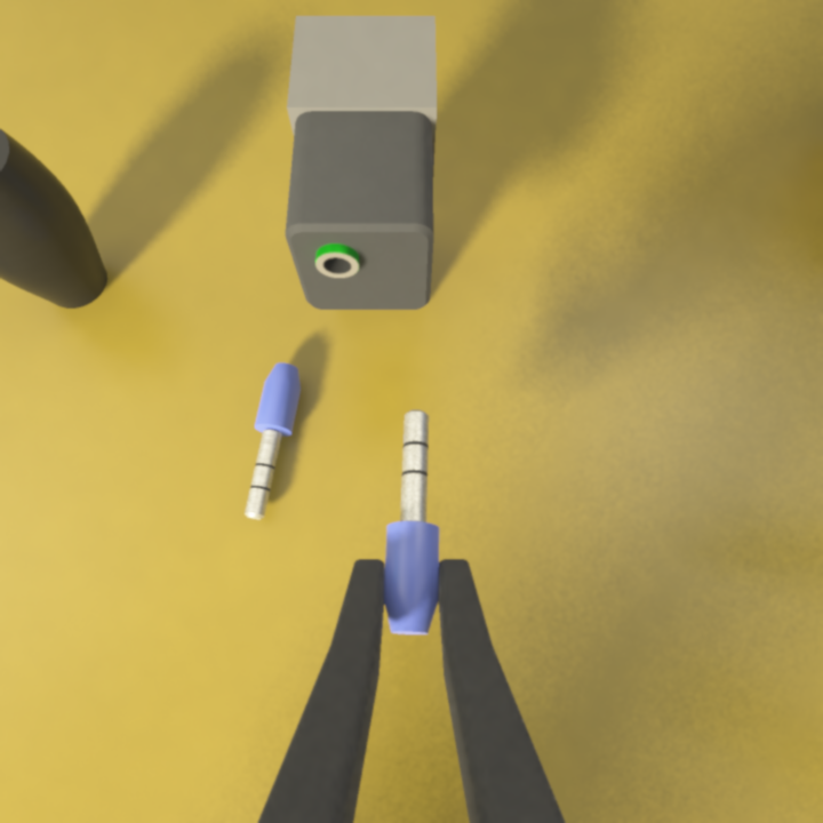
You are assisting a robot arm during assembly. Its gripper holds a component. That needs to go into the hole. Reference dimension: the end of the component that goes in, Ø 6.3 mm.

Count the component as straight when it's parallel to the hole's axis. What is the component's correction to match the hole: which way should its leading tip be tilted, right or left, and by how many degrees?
Left, 2 degrees

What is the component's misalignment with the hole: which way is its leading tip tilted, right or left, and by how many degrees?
Right, 2 degrees

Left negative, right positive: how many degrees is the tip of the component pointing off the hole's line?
2°

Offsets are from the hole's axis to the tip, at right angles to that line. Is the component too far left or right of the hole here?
right

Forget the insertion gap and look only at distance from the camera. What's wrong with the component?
Too far from the camera.

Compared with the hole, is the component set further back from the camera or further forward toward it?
Further back

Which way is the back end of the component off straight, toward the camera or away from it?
Toward the camera, by 4°.
